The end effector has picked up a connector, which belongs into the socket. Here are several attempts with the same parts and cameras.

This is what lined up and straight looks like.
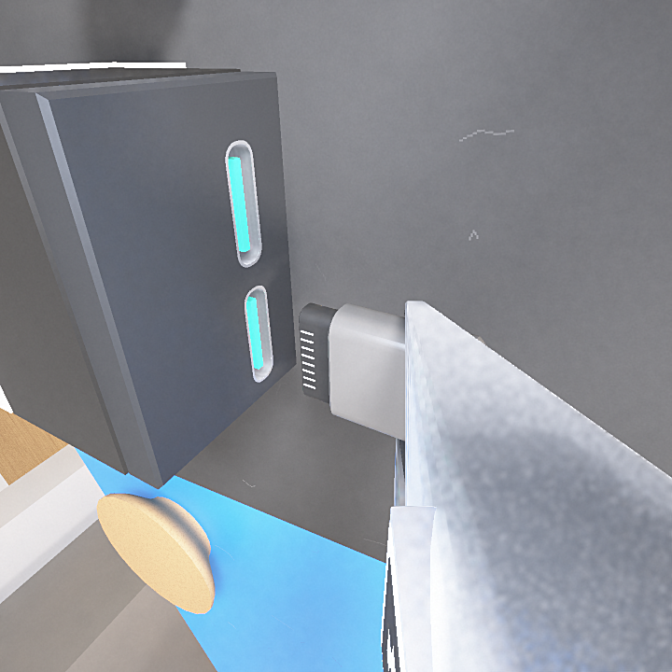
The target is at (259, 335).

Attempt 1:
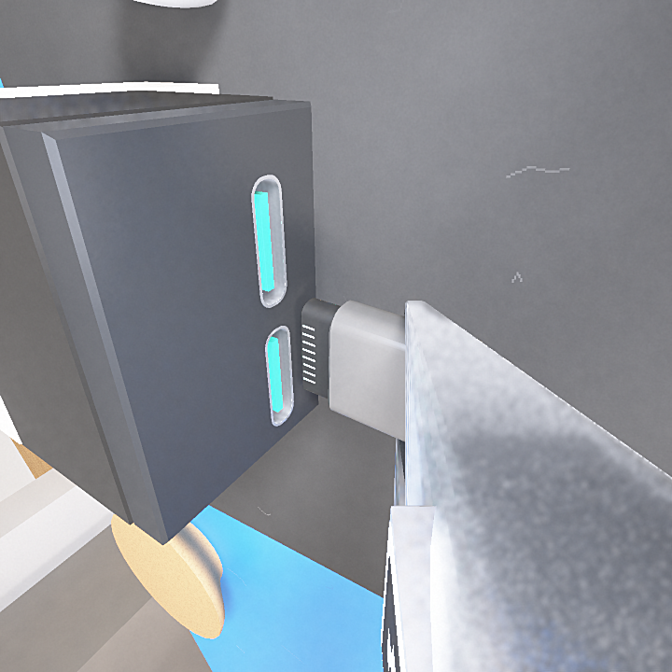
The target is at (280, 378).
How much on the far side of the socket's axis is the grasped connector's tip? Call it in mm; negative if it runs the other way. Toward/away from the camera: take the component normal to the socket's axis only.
3.0

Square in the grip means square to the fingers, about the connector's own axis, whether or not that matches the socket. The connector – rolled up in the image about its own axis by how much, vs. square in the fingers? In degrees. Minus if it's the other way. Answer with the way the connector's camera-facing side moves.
0

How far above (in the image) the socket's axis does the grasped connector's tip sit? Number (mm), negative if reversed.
10.2

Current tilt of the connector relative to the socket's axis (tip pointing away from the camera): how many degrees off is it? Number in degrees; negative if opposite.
-3

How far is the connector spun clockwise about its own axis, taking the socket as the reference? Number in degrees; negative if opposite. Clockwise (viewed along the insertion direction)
-1

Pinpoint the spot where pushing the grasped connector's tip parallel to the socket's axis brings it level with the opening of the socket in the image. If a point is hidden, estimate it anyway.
(301, 342)

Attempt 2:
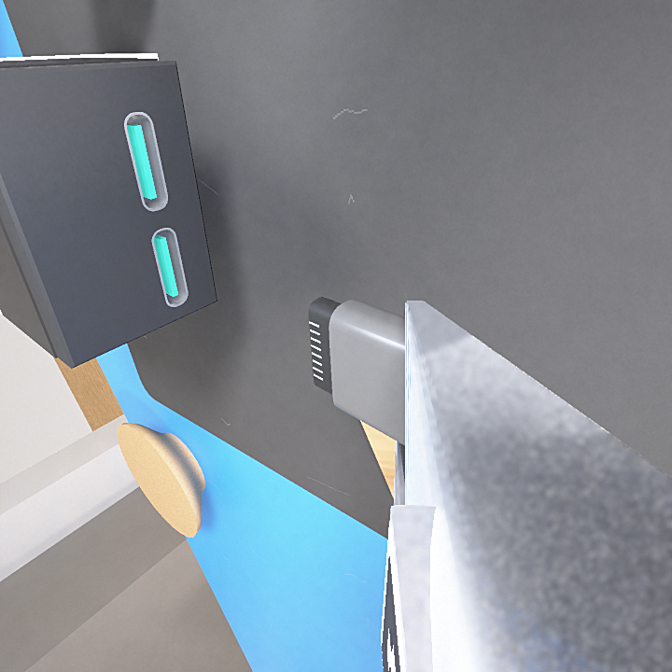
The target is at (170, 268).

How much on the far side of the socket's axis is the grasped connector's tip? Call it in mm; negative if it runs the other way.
1.8

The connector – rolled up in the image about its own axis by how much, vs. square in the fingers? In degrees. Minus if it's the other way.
0

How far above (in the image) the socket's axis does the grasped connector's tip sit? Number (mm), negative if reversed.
-1.9

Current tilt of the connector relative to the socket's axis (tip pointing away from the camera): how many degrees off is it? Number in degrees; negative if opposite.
5

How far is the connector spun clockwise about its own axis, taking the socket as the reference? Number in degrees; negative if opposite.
1

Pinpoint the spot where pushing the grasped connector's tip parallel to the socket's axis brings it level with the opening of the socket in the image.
(172, 275)

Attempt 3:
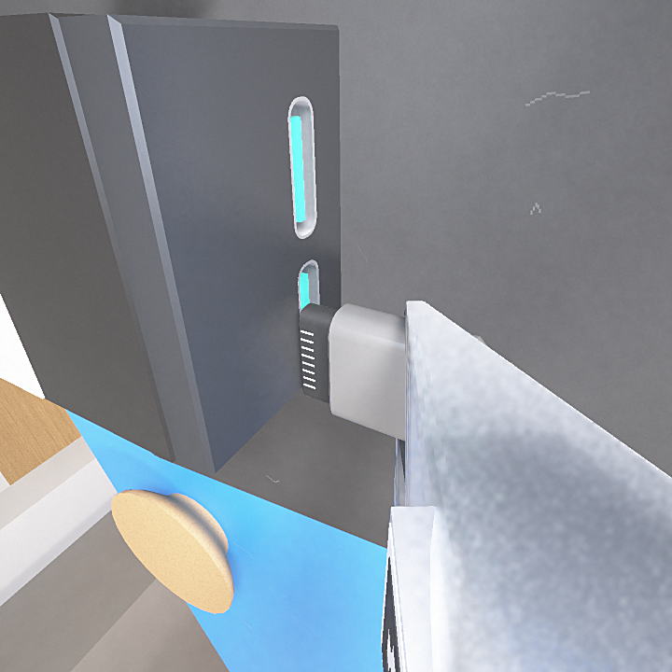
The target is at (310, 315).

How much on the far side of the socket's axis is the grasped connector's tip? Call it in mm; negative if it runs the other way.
2.5

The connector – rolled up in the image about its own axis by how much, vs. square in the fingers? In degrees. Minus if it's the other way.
0

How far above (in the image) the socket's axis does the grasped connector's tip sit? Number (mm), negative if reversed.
-8.8

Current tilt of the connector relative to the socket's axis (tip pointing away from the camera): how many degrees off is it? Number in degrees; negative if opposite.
0

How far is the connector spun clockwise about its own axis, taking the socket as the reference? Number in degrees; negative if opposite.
0

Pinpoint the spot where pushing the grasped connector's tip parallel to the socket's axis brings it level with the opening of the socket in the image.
(304, 350)

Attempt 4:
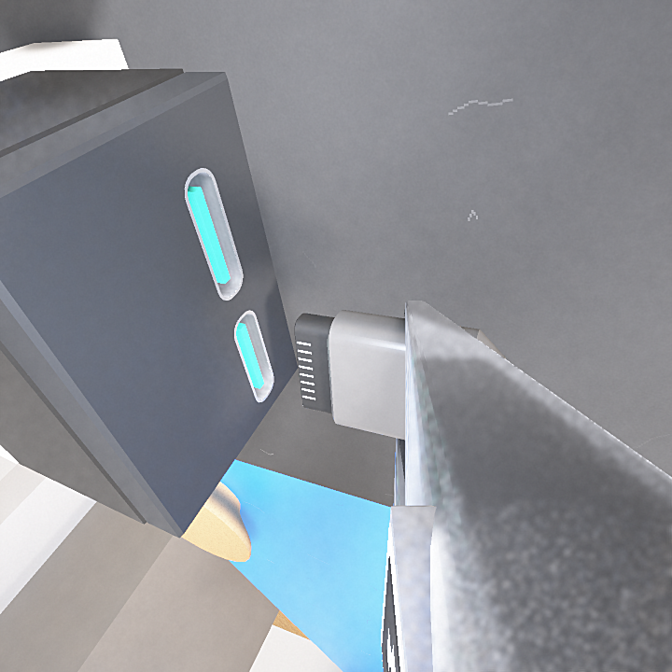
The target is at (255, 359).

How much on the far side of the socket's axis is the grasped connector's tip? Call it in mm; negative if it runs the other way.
3.2

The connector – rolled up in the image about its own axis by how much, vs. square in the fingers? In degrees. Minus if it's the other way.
0

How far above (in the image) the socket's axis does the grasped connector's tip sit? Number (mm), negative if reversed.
2.4

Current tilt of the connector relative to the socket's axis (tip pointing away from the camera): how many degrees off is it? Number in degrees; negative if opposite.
-2

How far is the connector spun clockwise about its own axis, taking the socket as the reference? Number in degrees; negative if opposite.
12

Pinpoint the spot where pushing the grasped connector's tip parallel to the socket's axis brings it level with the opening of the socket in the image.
(264, 351)

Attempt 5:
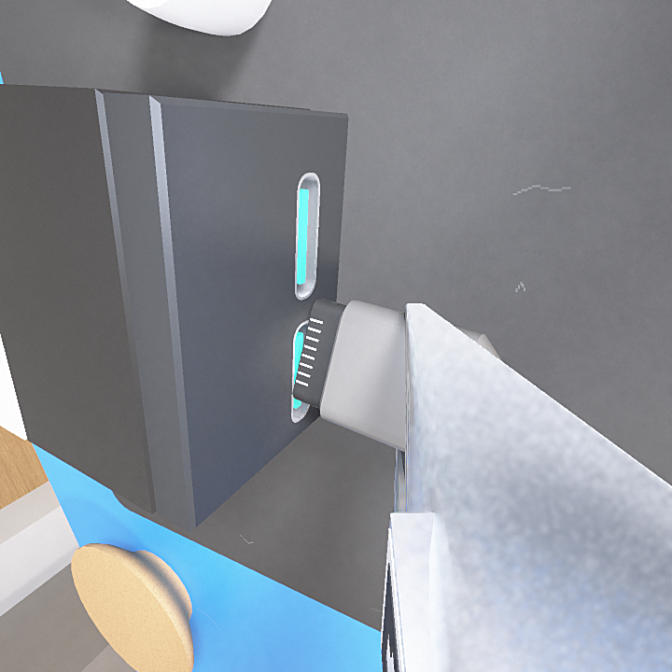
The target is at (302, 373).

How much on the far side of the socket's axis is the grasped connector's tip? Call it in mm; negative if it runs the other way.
-1.4

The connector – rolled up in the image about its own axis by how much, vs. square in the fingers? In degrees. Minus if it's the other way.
27

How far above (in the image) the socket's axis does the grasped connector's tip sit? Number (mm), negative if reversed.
6.3

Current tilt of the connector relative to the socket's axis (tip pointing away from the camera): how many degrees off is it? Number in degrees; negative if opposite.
1

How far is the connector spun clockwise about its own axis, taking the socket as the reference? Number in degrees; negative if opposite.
19

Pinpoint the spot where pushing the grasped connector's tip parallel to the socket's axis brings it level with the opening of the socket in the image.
(307, 348)

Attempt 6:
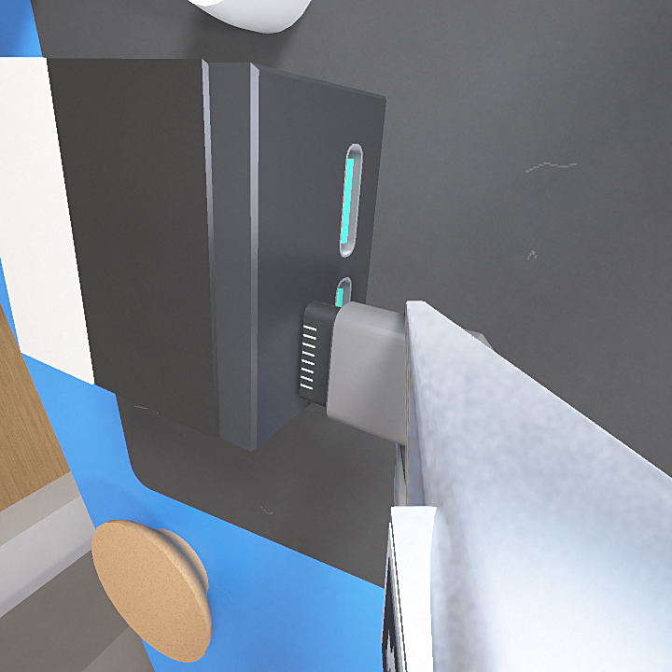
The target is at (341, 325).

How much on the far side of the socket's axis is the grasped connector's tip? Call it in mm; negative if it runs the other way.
-17.7

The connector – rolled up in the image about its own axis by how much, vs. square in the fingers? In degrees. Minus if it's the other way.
11

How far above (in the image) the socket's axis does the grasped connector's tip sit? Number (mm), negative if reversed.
-9.1

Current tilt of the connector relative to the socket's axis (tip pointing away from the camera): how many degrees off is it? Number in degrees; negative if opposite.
0

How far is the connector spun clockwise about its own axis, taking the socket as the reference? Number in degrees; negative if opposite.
1

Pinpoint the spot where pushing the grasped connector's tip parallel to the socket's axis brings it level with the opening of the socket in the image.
(303, 349)

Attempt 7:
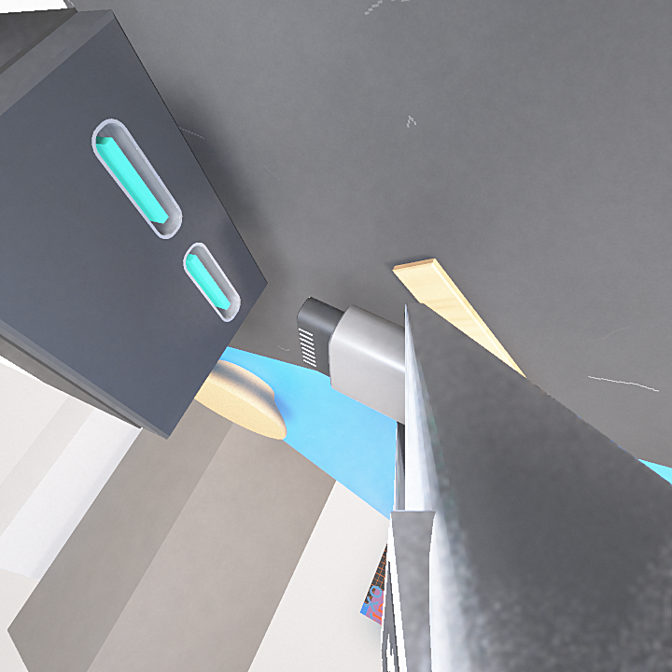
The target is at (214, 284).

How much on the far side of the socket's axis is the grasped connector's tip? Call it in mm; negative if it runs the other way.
-1.1

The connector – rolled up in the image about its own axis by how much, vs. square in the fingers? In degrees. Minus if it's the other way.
-26

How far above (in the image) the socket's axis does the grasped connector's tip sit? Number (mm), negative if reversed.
-5.5

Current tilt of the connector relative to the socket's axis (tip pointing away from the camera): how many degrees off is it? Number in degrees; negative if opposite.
-11

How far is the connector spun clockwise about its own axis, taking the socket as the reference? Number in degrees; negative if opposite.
2

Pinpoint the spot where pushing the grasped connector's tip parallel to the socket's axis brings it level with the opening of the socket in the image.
(206, 303)
